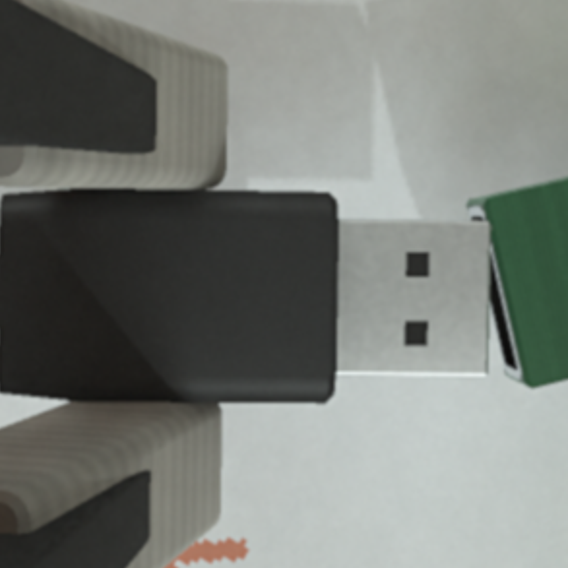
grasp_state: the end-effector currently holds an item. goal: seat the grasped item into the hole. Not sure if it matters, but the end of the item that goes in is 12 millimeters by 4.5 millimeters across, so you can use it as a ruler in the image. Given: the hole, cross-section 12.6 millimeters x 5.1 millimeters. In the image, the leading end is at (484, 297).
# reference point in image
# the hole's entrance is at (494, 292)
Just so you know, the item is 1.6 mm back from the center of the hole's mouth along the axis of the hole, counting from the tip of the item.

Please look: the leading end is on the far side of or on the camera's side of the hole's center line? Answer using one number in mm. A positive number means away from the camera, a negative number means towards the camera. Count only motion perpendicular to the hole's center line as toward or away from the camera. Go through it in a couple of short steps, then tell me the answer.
Leading end at (484, 297), hole at (494, 292)
Gap along the axis ≈ 1.6 mm
Pushed straight in, it lands at (503, 292)
Its miss has a component of 8.6 px towards the camera
Scale that way ≈ 2.42 px/mm
Offset = 8.6 / 2.42 = 3.6 mm
Final answer: -3.6
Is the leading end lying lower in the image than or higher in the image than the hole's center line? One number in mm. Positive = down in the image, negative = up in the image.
+0.2
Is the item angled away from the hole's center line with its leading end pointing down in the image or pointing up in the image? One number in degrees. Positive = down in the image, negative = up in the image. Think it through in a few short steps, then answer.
Leading end at (484, 297)
30 mm back along its center line: (99, 292)
If it were straight, that would be at (108, 387)
The difference has a component of 94.0 px up in the image
At about 13.03 px/mm, that's 94.0 / 13.03 = 7.2 mm
Its back end leans asin(7.2 / 30) = 14° that way, so its leading end points down in the image
Final answer: +14
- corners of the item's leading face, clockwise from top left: (480, 220), (491, 221), (488, 377), (477, 370)
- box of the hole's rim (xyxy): [470, 216, 519, 371]
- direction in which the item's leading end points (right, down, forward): [1.00, 0.02, 0.07]
